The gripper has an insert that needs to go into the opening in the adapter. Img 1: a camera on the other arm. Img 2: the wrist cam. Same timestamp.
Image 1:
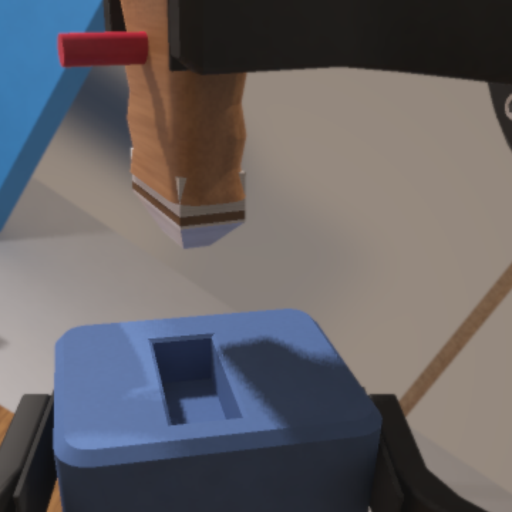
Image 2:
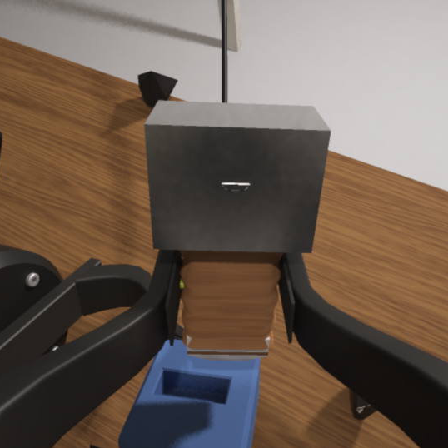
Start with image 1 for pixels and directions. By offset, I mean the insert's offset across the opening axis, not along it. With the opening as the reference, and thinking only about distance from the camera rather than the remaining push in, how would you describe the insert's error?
Further from the camera than the target
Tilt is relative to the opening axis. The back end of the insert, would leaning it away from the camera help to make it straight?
No
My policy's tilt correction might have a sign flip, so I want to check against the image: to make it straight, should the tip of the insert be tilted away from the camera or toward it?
The tip should be tilted away from the camera.
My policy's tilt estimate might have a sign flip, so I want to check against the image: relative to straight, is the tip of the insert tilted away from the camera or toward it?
The tip is tilted toward the camera.
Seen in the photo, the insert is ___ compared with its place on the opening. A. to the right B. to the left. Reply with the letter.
B
